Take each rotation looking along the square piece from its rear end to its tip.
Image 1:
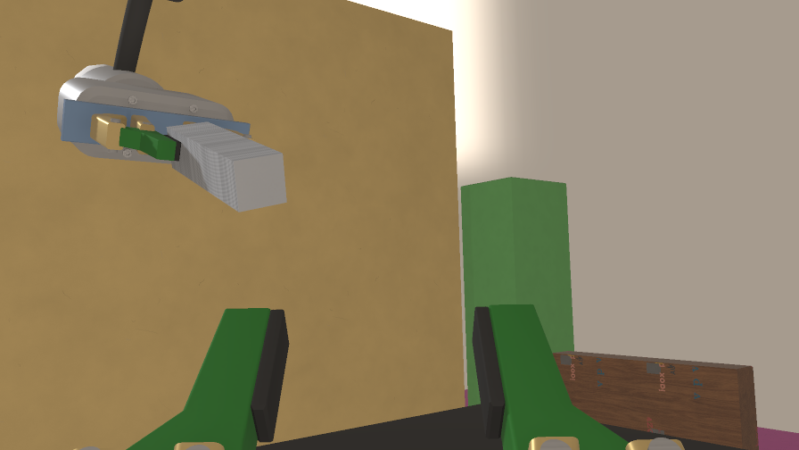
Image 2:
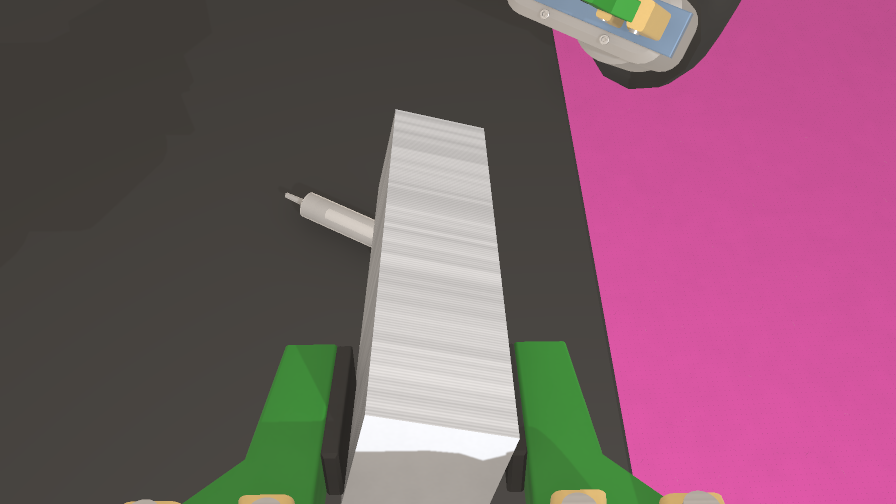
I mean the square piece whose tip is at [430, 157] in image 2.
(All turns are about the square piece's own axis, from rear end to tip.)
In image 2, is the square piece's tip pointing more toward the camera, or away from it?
Away
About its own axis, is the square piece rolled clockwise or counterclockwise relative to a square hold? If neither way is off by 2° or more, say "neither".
Clockwise
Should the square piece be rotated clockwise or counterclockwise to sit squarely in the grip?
Counterclockwise
